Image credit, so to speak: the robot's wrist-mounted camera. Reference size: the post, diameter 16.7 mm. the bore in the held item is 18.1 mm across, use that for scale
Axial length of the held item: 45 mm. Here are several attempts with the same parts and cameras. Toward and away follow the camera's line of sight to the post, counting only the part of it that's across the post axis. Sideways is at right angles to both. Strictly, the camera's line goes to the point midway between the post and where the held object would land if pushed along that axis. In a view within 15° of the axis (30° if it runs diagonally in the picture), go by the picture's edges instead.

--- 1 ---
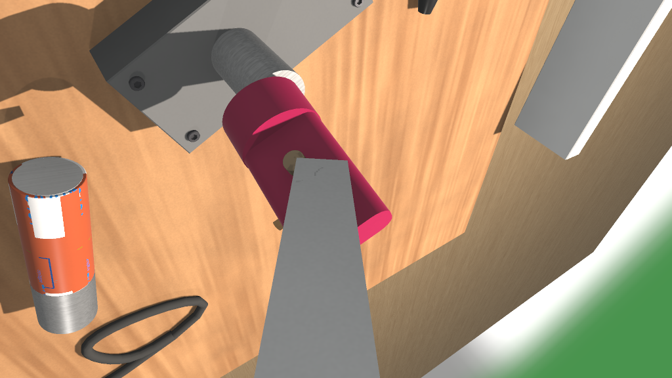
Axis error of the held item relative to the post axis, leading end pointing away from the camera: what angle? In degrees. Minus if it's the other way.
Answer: -9

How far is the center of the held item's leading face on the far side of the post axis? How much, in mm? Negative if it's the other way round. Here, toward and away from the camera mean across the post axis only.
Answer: -3.2

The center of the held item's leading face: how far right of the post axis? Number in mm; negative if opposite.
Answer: -5.7

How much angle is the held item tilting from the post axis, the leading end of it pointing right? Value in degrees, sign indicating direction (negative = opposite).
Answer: 7
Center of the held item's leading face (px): x=261, y=110
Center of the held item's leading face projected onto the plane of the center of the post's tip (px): x=257, y=105
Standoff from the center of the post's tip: 2.4 mm

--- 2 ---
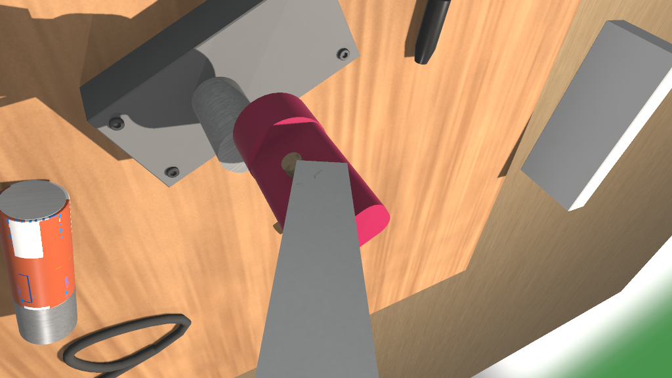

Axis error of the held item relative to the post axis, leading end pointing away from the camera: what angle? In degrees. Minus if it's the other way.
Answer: 0

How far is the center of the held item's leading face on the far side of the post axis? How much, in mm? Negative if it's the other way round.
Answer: -2.8

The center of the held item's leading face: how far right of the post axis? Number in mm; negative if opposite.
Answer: 9.5

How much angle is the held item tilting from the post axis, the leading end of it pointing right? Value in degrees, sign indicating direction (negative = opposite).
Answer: 0
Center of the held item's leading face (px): x=271, y=127
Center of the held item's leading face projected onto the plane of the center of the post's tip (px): x=271, y=126
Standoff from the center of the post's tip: 0.4 mm

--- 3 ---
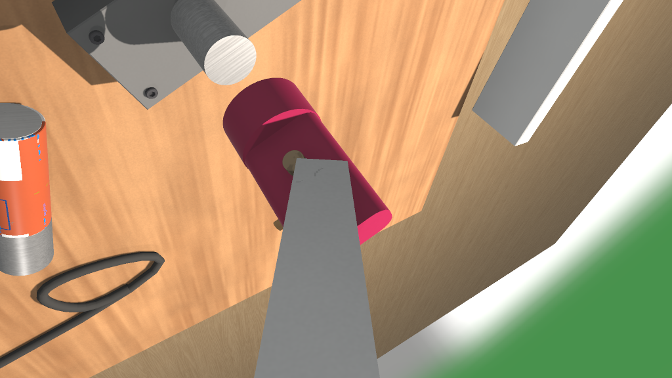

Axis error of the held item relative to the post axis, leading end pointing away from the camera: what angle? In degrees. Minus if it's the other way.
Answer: -5

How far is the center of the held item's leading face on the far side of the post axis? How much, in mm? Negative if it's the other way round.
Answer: -1.1

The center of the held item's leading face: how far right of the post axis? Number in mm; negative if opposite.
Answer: -1.9

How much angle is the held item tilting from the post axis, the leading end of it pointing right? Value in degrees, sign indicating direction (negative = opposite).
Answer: 3
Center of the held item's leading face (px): x=262, y=111
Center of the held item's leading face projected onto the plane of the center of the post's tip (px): x=224, y=62
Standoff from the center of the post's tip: 24.7 mm

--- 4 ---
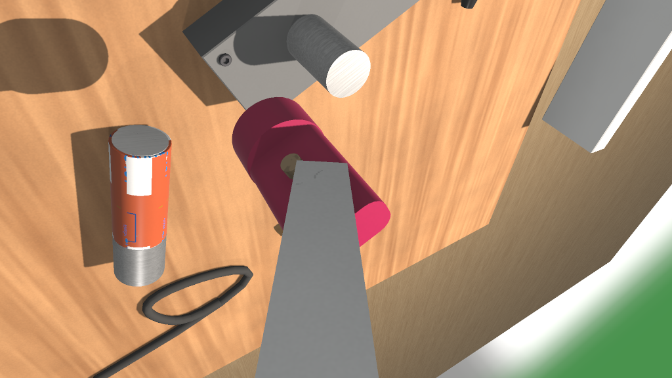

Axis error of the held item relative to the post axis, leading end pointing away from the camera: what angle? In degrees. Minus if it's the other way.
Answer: 4

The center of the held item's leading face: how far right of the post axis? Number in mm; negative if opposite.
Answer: -29.1

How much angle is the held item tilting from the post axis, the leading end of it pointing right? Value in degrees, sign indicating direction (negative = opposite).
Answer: 1
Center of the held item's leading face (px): x=270, y=132
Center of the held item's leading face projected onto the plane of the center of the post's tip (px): x=256, y=114
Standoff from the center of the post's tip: 9.8 mm
